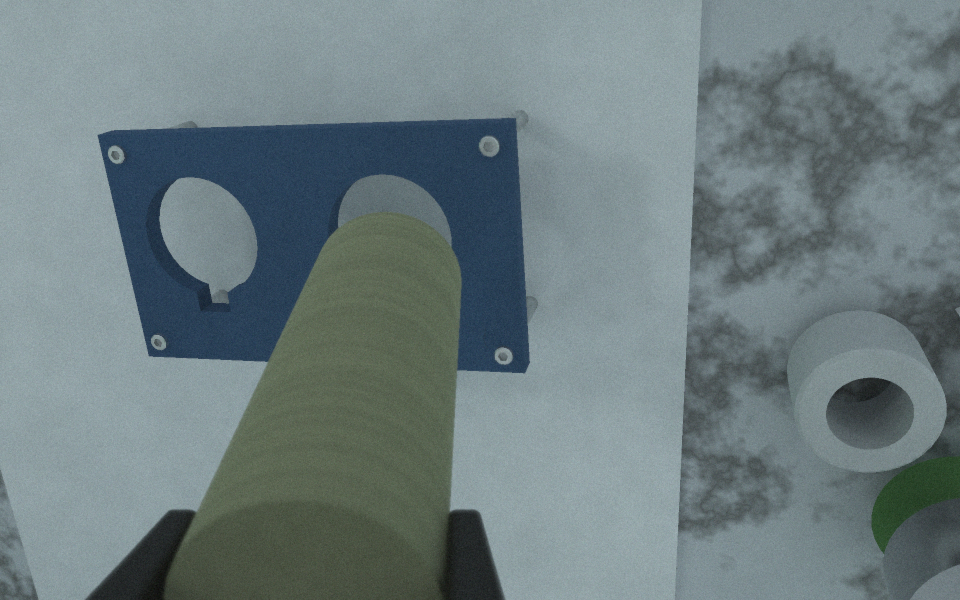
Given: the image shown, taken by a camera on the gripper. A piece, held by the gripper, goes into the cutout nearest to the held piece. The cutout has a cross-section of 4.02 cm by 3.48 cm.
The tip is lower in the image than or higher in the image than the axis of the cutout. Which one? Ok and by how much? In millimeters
Higher, 0.9 mm
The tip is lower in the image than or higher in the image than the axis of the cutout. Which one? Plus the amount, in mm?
Higher, 0.9 mm
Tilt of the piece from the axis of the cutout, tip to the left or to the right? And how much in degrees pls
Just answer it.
Left, 14 degrees
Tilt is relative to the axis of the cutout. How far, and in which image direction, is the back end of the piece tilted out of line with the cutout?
14° to the right
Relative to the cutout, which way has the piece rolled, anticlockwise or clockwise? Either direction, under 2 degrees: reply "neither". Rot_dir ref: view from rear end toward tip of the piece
Clockwise
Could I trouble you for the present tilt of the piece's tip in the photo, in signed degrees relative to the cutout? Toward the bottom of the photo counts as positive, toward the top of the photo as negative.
-2°
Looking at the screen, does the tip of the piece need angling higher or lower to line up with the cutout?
Lower
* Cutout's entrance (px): [389, 238]
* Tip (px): [388, 281]
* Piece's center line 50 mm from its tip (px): [361, 390]
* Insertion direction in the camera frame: [0.24, -0.37, 0.90]
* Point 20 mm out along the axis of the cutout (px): [361, 263]
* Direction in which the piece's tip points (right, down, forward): [0.00, -0.41, 0.91]
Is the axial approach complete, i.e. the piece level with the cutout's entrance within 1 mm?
No
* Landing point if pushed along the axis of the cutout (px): [430, 238]
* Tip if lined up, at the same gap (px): [342, 281]
